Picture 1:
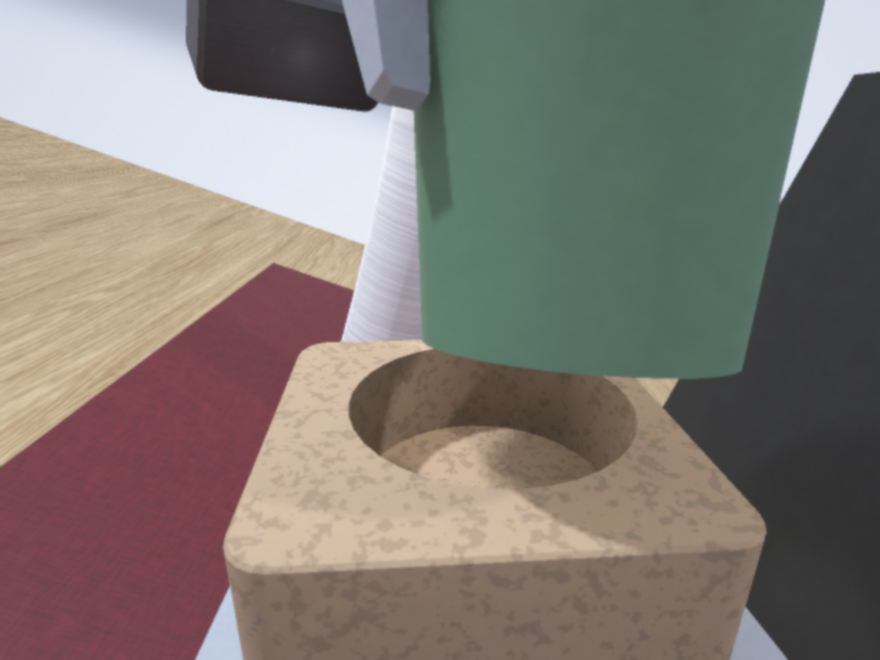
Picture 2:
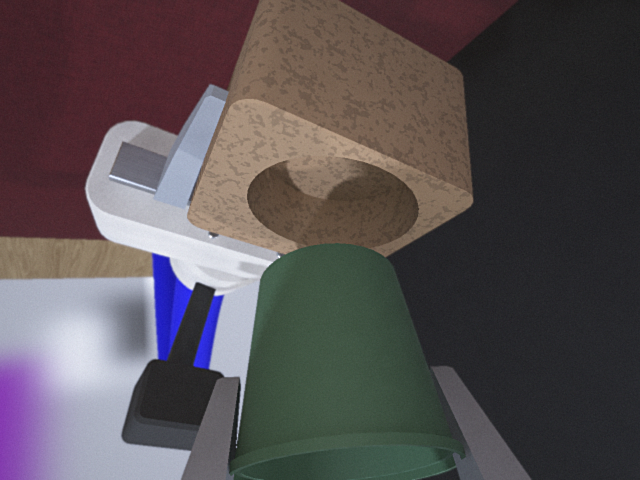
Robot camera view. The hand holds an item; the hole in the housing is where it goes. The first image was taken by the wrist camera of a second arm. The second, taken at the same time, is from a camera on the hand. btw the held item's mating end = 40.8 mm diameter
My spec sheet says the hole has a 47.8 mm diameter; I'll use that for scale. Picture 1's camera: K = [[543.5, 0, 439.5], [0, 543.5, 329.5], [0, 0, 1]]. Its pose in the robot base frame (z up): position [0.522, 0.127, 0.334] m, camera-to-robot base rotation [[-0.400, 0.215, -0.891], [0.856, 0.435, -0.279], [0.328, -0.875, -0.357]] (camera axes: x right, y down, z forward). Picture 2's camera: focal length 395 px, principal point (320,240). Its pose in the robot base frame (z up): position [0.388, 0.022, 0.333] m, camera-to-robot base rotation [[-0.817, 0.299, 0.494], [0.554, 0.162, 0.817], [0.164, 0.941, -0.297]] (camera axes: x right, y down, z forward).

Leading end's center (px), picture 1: (571,347)
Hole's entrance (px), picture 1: (489,399)
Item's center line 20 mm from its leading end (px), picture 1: (584,198)
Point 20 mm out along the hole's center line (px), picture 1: (495,287)
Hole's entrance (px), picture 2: (331,211)
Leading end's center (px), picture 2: (327,285)
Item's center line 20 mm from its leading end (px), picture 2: (333,348)
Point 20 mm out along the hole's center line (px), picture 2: (324,277)
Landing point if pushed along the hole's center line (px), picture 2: (332,239)
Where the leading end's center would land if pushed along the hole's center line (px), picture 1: (561,446)
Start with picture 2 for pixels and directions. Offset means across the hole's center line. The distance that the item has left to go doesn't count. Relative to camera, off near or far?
Far
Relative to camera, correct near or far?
Near
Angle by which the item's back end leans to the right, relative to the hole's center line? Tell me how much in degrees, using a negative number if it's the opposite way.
+9.8
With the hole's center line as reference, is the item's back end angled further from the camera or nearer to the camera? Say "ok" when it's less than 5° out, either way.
Nearer
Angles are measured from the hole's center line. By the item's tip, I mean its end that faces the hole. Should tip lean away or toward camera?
toward
